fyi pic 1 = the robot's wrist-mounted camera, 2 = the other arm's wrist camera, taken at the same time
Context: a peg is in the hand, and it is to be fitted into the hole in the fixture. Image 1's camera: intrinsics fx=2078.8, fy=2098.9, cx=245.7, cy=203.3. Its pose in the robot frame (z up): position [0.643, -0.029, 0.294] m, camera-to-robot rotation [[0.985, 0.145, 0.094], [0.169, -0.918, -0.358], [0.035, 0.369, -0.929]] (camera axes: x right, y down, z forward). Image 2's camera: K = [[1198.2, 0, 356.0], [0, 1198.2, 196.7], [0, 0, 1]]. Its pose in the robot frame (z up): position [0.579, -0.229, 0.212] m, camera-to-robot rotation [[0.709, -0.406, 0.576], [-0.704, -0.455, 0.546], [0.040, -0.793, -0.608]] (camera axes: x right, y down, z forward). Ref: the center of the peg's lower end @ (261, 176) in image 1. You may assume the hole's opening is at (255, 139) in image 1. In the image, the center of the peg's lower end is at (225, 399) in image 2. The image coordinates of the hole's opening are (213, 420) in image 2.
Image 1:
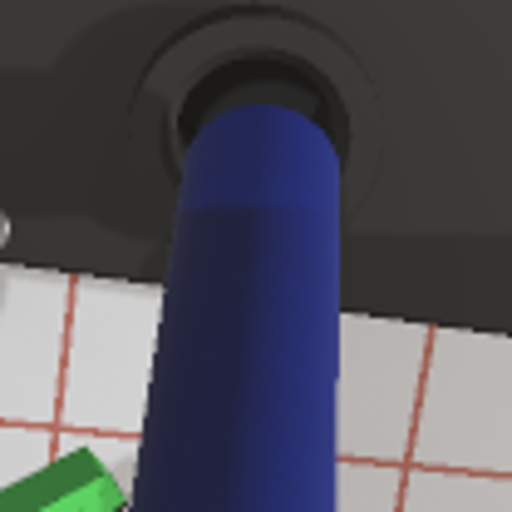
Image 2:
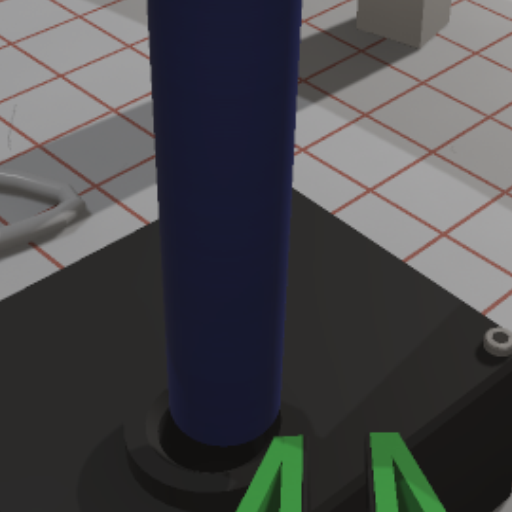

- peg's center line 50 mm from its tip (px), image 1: (242, 404)
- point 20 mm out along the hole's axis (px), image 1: (262, 198)
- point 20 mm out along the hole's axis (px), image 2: (209, 339)
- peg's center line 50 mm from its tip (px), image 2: (225, 191)
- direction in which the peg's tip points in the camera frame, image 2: [-0.08, 0.71, 0.70]
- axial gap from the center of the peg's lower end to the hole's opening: 6.7 mm
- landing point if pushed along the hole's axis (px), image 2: (226, 425)
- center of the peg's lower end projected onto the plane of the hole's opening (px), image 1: (259, 157)
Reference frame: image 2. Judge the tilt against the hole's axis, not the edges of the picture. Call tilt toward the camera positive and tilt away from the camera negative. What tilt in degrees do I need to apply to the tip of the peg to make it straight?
+7°
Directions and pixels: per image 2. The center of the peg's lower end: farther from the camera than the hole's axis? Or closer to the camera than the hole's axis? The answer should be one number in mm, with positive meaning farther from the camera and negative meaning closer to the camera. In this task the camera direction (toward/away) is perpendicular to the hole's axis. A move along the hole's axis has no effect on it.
-1.2
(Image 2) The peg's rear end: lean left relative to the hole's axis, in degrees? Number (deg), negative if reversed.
-1
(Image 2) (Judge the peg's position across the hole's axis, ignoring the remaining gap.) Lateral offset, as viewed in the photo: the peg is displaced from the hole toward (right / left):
Right
